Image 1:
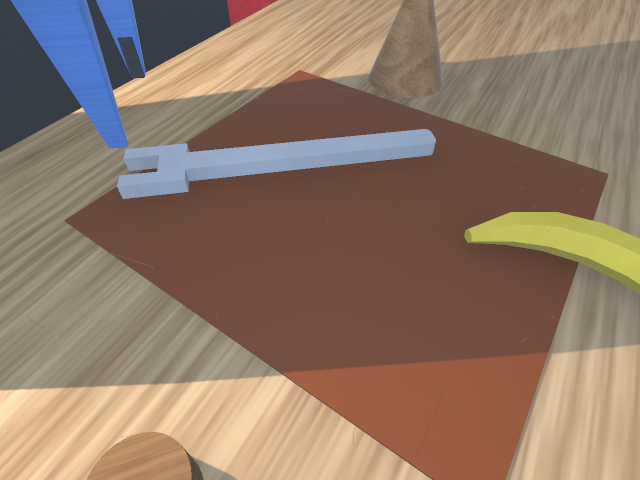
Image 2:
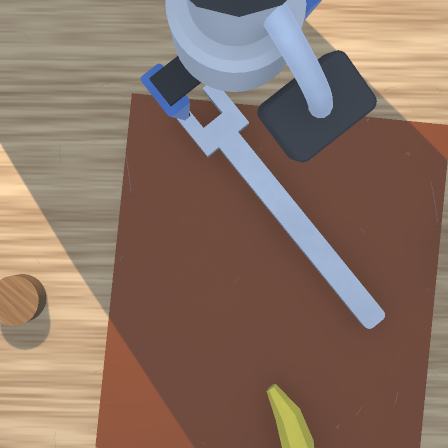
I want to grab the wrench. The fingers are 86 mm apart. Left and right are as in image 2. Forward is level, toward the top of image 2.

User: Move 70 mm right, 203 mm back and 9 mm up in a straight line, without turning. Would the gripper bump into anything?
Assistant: No.
